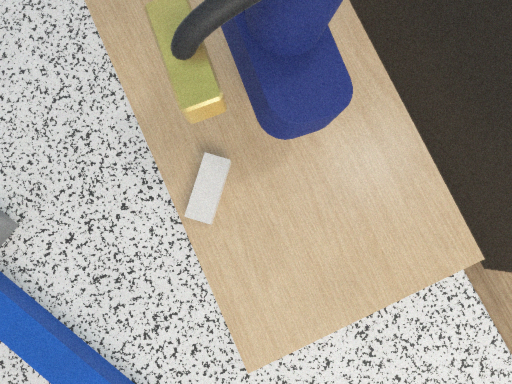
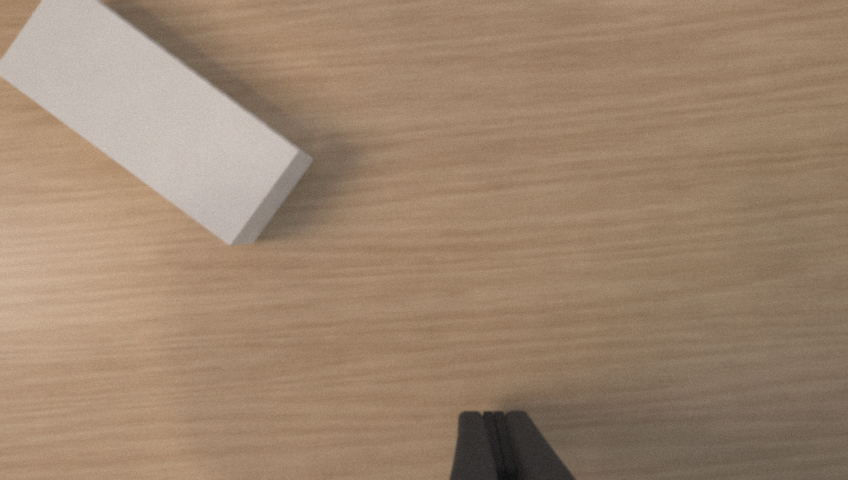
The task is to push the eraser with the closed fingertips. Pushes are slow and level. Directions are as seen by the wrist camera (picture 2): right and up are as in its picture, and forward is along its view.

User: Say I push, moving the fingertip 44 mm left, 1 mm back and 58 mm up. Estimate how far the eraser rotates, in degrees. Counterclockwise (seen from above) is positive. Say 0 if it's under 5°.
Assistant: 9

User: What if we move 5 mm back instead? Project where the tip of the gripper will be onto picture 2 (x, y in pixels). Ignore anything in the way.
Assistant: (495, 440)
